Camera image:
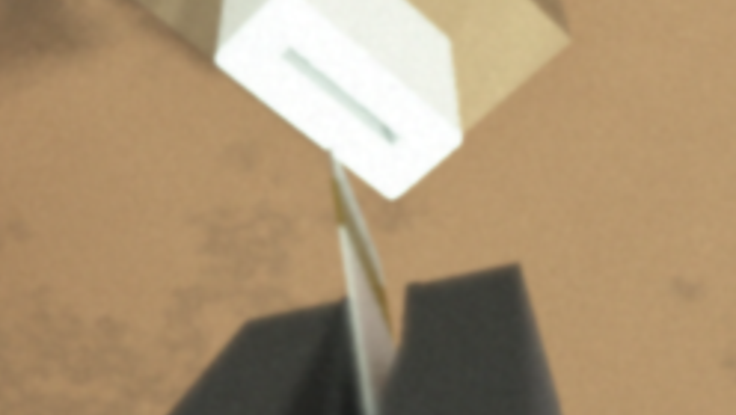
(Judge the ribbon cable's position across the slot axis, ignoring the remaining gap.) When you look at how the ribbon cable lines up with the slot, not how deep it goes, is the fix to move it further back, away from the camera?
No

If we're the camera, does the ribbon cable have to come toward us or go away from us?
toward us

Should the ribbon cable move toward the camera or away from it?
toward

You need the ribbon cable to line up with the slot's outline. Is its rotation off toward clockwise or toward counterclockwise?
It's off toward clockwise.

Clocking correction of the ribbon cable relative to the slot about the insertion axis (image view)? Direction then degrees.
CCW 29 deg

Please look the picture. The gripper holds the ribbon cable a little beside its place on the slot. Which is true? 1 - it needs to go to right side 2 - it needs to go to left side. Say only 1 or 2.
2

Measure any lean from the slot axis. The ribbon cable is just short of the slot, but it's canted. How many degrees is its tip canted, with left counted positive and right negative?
+5°
